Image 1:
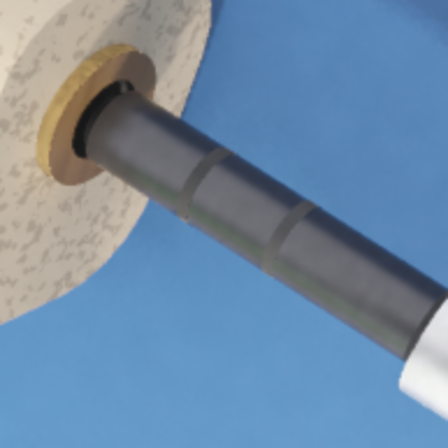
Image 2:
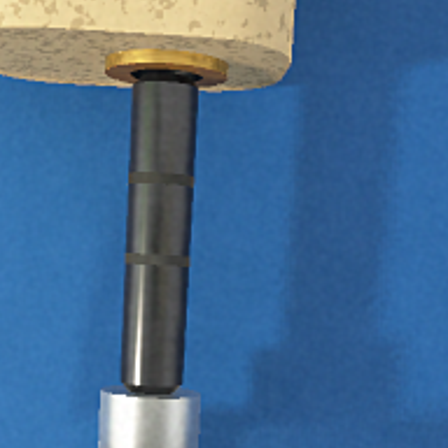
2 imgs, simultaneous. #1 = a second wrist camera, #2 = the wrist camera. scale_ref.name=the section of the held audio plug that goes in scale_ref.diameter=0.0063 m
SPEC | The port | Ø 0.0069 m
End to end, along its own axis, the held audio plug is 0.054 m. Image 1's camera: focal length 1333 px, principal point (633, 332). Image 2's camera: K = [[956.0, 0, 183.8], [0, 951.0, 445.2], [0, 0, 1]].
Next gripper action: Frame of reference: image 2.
It's lined up and straight, so guide it straight in.
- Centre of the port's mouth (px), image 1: (103, 119)
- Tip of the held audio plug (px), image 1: (105, 120)
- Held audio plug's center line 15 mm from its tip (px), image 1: (270, 225)
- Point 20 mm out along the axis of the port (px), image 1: (324, 259)
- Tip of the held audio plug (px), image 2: (166, 77)
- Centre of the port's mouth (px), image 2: (166, 75)
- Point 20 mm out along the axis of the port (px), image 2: (157, 289)
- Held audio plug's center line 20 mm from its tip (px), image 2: (155, 290)
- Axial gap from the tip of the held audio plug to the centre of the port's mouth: 0 mm
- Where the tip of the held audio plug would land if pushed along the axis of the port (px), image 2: (166, 75)
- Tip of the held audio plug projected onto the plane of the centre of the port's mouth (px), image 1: (103, 119)
